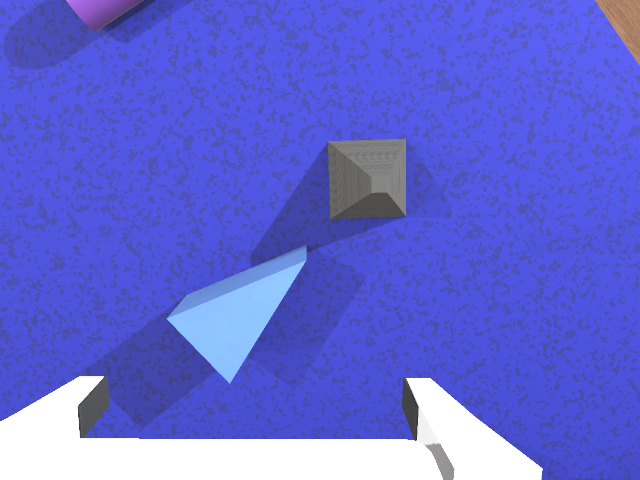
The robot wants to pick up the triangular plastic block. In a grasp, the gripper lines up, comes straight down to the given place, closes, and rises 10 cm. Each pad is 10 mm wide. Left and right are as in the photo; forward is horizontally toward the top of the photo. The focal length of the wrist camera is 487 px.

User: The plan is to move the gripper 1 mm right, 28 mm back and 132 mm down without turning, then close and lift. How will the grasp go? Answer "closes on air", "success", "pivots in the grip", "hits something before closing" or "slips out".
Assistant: hits something before closing
